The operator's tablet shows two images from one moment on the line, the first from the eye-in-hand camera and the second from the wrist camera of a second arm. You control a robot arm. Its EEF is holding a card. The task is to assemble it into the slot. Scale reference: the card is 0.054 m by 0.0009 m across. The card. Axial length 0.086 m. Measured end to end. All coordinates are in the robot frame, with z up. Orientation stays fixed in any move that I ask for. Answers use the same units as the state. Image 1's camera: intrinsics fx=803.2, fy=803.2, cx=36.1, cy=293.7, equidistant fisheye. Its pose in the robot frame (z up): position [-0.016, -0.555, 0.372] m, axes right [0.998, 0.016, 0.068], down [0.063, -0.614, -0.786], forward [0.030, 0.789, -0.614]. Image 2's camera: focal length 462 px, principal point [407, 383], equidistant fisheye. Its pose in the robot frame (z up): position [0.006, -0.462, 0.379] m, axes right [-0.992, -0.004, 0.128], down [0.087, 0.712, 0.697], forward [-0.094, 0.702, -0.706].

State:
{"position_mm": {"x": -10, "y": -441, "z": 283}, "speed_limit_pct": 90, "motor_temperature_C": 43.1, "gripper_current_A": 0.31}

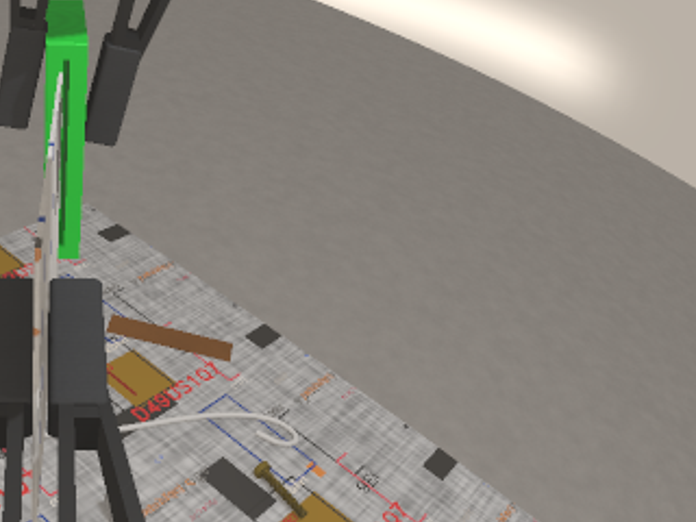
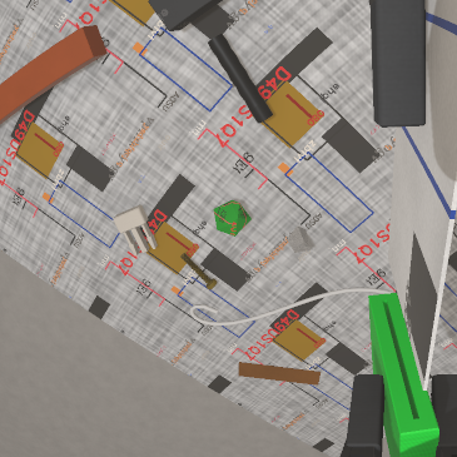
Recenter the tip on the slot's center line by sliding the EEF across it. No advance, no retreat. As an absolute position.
{"x": -8, "y": -441, "z": 281}
